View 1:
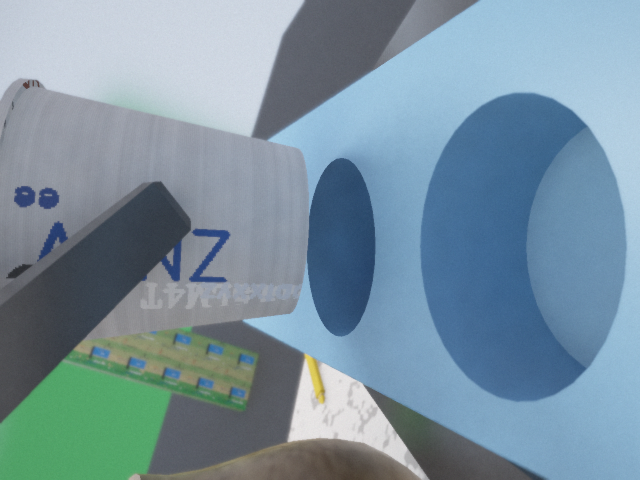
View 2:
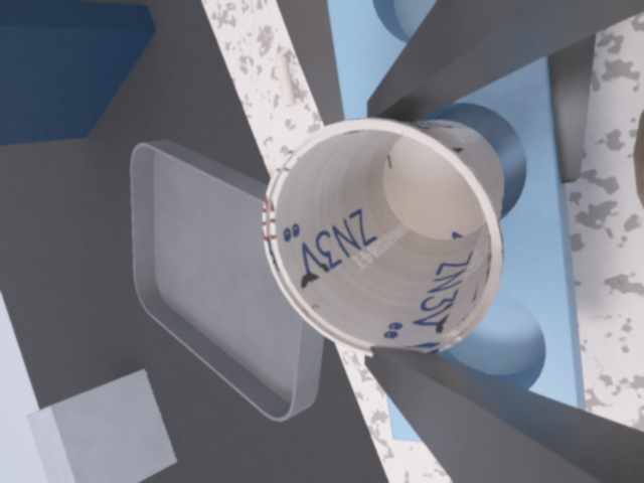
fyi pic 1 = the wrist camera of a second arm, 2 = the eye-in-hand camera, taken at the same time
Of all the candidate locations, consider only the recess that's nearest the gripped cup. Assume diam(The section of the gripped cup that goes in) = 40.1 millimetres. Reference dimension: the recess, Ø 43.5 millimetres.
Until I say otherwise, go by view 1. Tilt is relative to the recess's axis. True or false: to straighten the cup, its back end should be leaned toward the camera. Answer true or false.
true
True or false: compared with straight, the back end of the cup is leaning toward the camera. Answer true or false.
false
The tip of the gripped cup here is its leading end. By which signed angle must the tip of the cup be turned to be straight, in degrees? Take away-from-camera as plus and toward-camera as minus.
+7°
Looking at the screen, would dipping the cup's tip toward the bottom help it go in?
No
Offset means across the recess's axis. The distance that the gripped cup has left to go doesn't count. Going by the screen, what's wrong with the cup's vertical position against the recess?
It's high
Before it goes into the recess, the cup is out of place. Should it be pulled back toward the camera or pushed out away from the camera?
Pulled back
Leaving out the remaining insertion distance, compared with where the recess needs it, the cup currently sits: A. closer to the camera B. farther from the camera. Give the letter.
B
